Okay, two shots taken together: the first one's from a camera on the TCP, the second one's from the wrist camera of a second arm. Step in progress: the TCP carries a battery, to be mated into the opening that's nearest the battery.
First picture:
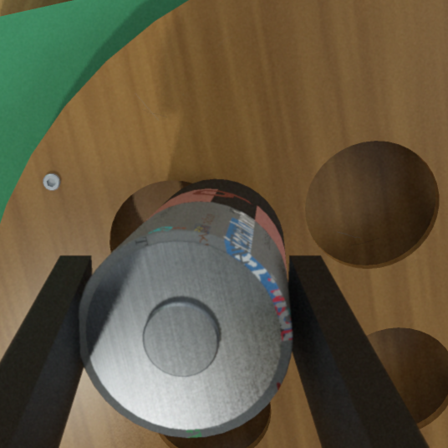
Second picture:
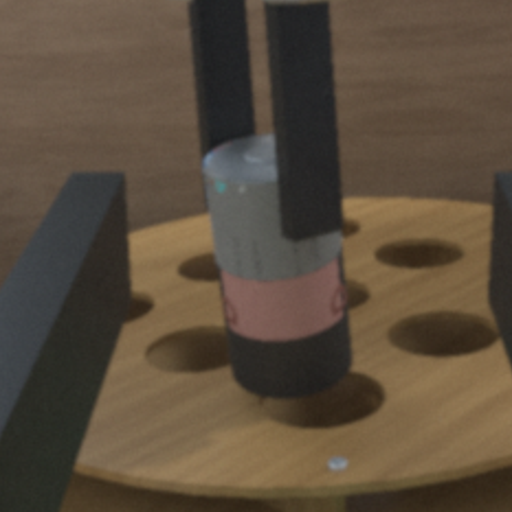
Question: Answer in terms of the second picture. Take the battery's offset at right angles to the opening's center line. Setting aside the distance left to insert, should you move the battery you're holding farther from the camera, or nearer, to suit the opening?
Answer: Nearer
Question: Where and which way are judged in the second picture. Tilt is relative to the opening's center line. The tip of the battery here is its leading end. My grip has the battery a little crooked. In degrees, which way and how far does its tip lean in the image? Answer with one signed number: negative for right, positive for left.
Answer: -2°
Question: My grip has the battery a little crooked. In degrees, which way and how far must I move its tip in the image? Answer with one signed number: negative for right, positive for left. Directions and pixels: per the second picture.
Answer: 2°
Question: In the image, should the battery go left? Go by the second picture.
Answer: No
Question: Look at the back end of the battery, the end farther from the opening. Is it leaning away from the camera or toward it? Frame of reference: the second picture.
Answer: Toward it
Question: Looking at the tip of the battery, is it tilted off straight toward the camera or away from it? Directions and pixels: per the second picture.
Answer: Away
